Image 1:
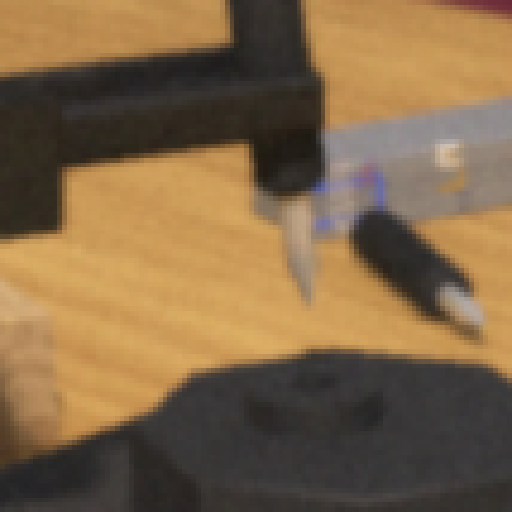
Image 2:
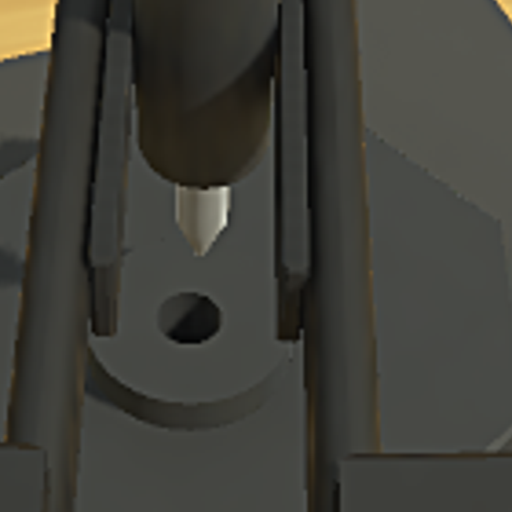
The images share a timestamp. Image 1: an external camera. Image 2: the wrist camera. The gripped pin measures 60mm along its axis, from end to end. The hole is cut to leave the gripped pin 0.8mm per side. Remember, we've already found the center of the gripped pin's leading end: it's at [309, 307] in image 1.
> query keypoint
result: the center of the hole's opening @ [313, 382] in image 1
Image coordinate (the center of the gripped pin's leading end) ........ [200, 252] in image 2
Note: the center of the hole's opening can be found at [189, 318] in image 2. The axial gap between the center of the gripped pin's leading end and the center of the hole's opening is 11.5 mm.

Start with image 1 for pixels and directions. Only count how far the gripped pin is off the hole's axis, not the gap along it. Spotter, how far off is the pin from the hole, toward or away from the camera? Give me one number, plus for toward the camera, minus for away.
+1 mm
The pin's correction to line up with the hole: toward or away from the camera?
Away
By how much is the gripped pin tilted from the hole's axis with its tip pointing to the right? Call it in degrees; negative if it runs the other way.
7
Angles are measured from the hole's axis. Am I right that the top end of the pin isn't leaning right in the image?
Yes
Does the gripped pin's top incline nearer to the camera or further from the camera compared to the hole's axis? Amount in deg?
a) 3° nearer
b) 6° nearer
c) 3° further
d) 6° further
a
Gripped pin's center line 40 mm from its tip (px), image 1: [269, 37]
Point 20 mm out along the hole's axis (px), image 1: [310, 246]
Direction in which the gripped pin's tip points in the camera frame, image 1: [0.16, 0.96, 0.23]
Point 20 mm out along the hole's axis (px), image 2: [192, 187]
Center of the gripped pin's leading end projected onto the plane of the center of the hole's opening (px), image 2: [198, 324]
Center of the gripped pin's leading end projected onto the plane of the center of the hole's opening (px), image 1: [311, 385]
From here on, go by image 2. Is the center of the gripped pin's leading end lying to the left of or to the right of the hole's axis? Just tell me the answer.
Right
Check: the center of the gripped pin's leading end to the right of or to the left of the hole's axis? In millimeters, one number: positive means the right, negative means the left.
1
